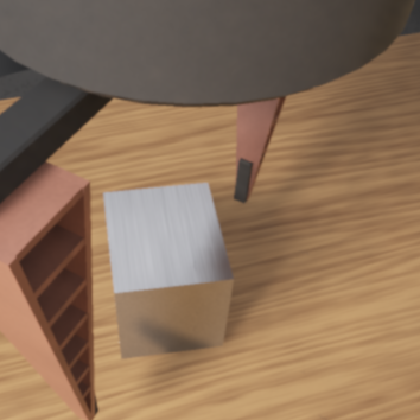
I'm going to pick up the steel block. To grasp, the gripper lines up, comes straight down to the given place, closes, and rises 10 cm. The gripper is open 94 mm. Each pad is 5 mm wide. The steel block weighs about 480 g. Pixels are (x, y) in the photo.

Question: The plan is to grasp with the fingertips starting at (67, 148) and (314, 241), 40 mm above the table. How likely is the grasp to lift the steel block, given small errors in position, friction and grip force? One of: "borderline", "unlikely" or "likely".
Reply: unlikely
